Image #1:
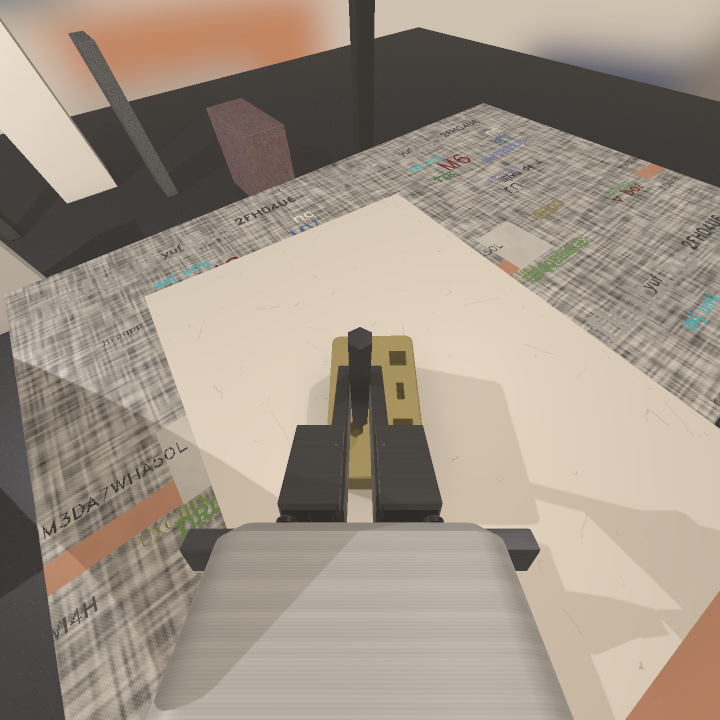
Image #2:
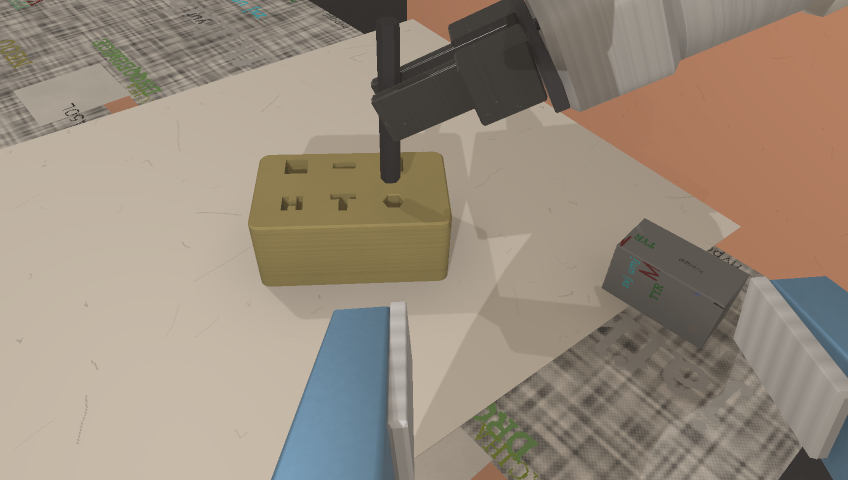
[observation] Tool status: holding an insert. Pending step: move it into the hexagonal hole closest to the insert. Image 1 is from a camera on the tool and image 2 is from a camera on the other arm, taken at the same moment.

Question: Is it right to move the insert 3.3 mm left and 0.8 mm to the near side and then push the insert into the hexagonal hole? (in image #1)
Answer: Yes. It's already straight, so go ahead.
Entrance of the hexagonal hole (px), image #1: (355, 428)
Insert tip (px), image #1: (359, 419)
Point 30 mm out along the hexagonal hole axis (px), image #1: (353, 410)
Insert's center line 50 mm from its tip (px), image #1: (359, 379)
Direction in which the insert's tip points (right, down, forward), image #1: [0.00, 0.53, 0.85]
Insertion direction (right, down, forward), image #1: [0.03, 0.53, 0.85]
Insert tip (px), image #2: (390, 178)
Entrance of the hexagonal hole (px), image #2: (393, 200)
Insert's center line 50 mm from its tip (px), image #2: (388, 88)
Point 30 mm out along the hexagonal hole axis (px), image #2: (392, 153)
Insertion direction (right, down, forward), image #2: [-0.03, 0.71, 0.71]
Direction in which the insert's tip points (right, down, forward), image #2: [-0.02, 0.73, 0.69]
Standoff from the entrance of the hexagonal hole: 12.3 mm
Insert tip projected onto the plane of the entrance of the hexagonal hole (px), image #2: (390, 196)
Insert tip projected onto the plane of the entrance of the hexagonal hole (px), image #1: (360, 426)
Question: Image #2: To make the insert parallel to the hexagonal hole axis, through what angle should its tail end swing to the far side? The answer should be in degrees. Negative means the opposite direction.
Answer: -2
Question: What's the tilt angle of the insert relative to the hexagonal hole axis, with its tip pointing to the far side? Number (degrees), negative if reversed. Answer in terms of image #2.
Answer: -2
